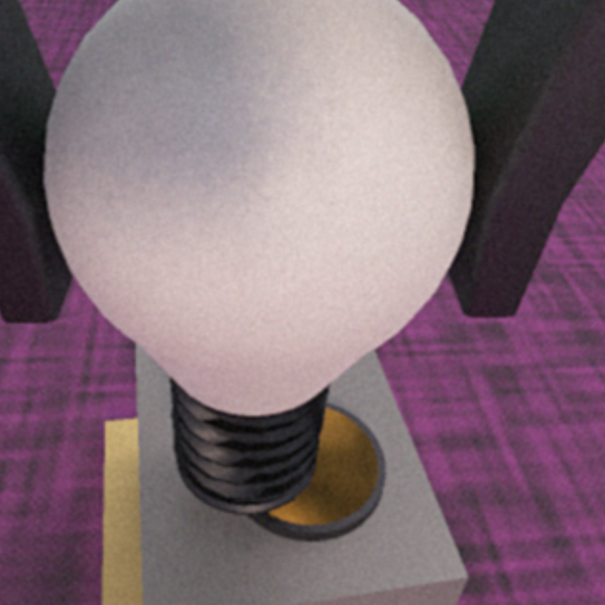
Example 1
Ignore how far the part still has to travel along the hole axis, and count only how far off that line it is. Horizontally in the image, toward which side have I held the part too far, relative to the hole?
The left.
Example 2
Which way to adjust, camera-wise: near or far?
Far.
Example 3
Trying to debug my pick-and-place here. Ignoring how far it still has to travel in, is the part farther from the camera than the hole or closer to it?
Closer
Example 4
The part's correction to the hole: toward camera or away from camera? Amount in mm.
Away from camera, 5.0 mm.
